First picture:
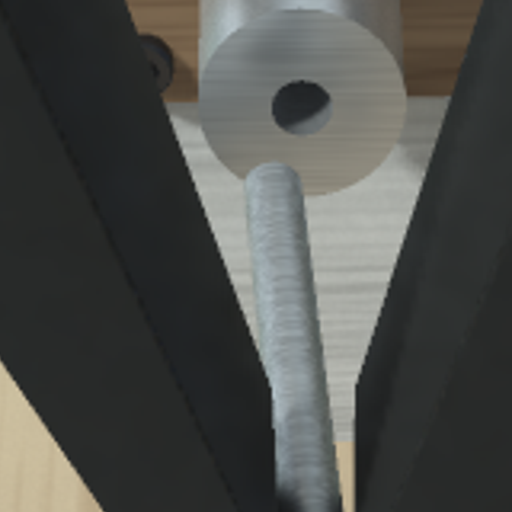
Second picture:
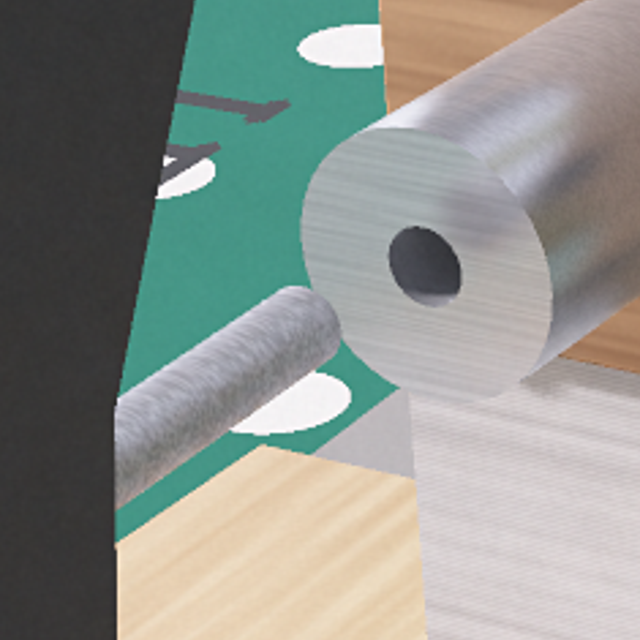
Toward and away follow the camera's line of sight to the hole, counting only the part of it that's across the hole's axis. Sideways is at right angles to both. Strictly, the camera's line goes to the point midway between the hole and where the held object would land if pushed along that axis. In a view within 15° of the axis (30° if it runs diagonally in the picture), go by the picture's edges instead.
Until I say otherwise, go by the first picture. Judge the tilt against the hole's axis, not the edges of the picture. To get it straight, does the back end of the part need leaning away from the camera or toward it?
Away from the camera
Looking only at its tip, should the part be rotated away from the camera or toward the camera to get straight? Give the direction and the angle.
Toward the camera, 2°
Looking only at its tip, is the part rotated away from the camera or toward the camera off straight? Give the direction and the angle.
Away from the camera, 2°
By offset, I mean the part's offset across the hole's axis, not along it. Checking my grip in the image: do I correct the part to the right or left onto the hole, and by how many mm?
Right, 3 mm
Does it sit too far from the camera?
Yes.
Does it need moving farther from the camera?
No.
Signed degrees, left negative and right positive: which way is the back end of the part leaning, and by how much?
+4°
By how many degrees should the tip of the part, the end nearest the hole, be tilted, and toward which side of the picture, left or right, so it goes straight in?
4° to the right
